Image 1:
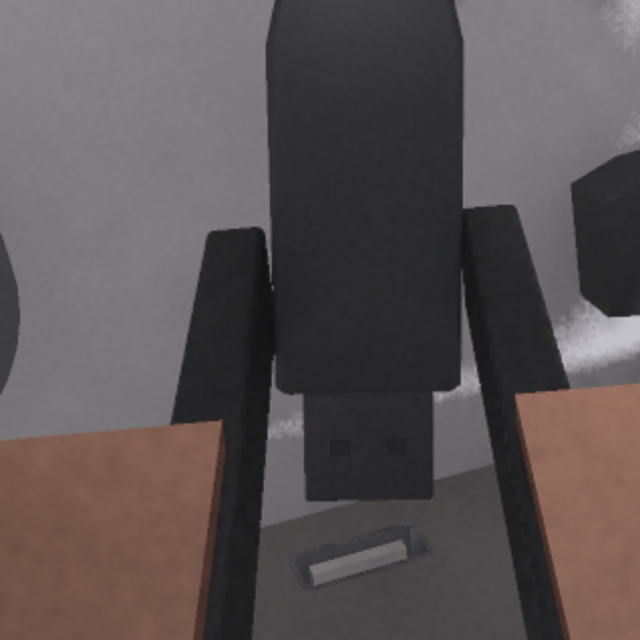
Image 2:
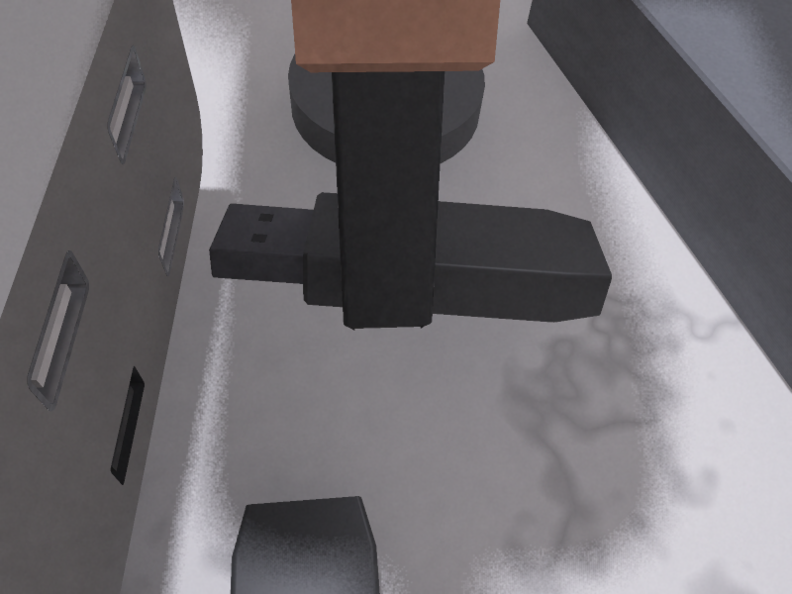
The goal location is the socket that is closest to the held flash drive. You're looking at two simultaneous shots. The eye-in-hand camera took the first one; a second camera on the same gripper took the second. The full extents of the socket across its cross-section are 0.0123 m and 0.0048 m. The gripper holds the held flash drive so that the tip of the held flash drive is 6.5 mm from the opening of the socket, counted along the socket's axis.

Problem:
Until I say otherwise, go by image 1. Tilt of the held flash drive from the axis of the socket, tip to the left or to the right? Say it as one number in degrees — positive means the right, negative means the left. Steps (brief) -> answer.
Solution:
Tip at (368, 488)
30 mm back along its center line: (365, 191)
If it were straight, that would be at (351, 196)
The difference has a component of 15.1 px to the right
At about 11.25 px/mm, that's 15.1 / 11.25 = 1.3 mm
Its back end leans asin(1.3 / 30) = 2° that way, so its tip points to the left
Final answer: -2

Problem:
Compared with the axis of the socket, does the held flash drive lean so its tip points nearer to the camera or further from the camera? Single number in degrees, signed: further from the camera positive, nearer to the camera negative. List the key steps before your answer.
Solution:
Tip at (368, 488)
30 mm back along its center line: (365, 191)
If it were straight, that would be at (351, 196)
The difference has a component of 4.5 px further from the camera
At about 4.29 px/mm, that's 4.5 / 4.29 = 1.0 mm
Its back end leans asin(1.0 / 30) = 2° that way, so its tip points nearer to the camera
Final answer: -2

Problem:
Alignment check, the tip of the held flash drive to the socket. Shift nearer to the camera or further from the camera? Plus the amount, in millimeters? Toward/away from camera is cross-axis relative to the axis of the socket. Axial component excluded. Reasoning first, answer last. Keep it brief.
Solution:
Image 1: tip at (368, 488), socket at (360, 555)
Image 2: tip at (220, 238), socket at (171, 225)
Let g be the gap along the axis, d the offset away from image 1's camera, and s the offset to the right in image 1
s ≈ 1.1 mm
In image 1 it looks 5.9 mm out along the axis: 0.8 g + 0.59 d = 5.9
In image 2 it looks 1.6 mm across the axis (down is positive): 0.85 d + 0.53 s = 1.6
Solving: g = 6.5 mm, d = 1.2 mm
Final answer: Nearer, 1.2 mm

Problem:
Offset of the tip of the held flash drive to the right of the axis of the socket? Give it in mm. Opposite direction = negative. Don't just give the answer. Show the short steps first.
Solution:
Tip at (368, 488), socket at (360, 555)
Gap along the axis ≈ 6.5 mm
Pushed straight in, it lands at (372, 546)
Its miss has a component of 12.0 px to the right
Scale that way ≈ 10.44 px/mm
Offset = 12.0 / 10.44 = 1.1 mm
Final answer: 1.1

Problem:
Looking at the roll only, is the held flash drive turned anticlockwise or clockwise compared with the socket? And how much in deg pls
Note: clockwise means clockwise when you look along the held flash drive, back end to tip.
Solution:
Clockwise, 20°

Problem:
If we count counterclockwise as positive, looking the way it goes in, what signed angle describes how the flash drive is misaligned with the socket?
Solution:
-20°
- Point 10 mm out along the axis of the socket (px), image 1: (355, 464)
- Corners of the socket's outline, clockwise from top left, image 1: (292, 558), (410, 524), (429, 552), (308, 587)
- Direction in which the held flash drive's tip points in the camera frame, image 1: [0.01, 0.97, 0.26]
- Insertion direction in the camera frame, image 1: [0.05, 0.95, 0.30]
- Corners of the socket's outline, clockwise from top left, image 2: (175, 179), (183, 202), (168, 273), (159, 251)
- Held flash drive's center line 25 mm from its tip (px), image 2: (407, 252)
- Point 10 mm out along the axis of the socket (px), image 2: (247, 227)
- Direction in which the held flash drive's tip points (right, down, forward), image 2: [-1.00, -0.07, -0.03]
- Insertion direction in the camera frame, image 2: [-1.00, -0.02, -0.04]
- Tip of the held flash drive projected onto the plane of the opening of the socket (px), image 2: (171, 237)
